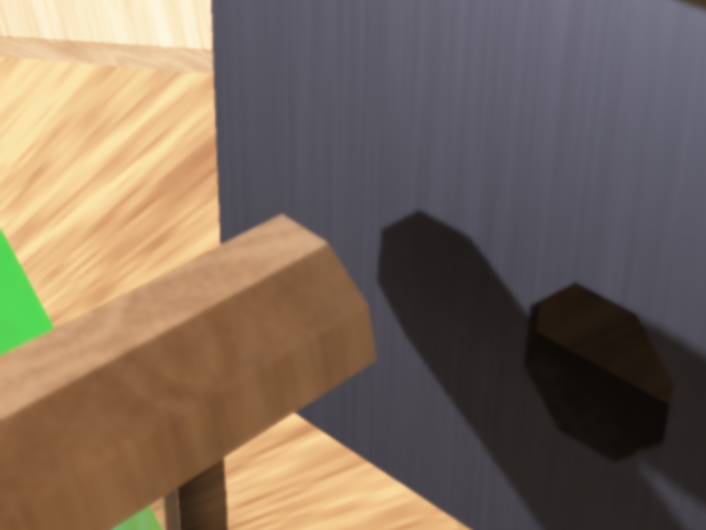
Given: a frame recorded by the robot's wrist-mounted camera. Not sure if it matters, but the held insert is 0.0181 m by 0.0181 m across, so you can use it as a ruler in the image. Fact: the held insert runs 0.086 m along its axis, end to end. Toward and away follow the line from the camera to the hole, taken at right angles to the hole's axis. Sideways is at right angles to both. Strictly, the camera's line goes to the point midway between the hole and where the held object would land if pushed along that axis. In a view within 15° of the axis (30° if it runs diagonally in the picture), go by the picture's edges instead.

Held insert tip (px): (316, 296)
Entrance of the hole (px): (595, 374)
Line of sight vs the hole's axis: 49°

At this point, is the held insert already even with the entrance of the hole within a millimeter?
No
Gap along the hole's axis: 11.8 mm
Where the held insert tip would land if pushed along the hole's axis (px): (401, 258)

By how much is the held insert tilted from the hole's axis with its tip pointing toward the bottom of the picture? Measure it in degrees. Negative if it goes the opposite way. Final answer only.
-5

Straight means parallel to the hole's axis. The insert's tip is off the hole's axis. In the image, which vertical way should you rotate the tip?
Down

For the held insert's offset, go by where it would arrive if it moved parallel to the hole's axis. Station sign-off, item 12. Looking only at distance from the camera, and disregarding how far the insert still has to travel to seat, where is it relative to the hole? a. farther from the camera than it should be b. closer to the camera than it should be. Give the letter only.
a

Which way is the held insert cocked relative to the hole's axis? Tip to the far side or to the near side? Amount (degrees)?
Near side, 9°

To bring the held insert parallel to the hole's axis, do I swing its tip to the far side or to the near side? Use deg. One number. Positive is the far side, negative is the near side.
9
